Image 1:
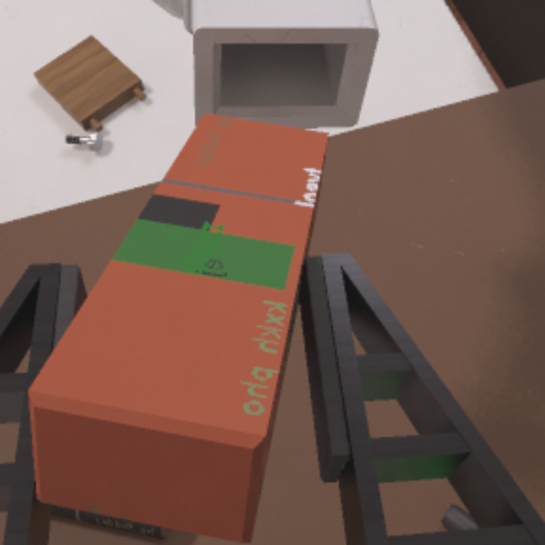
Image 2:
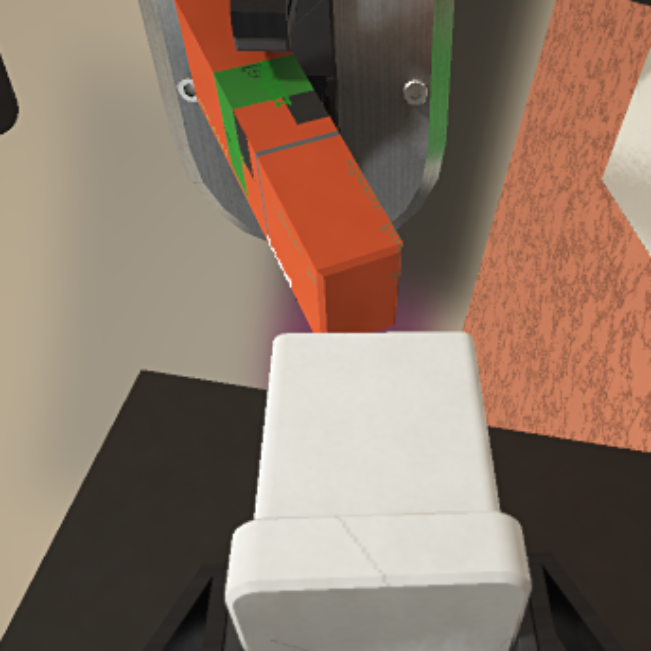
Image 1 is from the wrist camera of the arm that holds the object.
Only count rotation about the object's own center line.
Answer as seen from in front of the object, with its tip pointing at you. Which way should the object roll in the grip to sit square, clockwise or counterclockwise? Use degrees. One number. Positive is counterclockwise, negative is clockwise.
-4

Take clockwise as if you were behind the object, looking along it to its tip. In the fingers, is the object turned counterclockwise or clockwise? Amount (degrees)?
4° clockwise

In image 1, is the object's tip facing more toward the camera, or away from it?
away

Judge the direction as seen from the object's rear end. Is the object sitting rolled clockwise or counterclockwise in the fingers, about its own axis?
clockwise
